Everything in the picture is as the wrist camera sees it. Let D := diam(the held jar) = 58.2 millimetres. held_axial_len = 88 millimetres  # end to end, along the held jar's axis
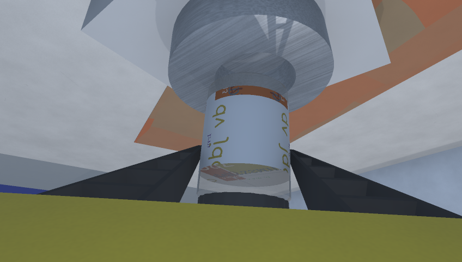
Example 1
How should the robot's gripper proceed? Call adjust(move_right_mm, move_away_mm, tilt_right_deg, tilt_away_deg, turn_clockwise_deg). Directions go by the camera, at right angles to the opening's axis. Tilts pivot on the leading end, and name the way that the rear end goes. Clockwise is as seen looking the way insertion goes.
adjust(5.6, -2.8, 4, -3, 0)
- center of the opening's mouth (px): (254, 81)
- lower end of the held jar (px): (247, 94)
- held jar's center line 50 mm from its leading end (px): (244, 160)
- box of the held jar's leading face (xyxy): [210, 72, 285, 111]
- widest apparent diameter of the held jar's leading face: 75 px
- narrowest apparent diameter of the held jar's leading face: 40 px
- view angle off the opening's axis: 52.8°
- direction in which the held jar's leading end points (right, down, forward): [0.06, -0.91, 0.40]
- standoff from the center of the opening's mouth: 9 mm
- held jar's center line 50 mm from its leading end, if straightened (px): (250, 158)
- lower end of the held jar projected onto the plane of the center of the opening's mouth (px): (247, 84)
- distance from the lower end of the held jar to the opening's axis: 6 mm
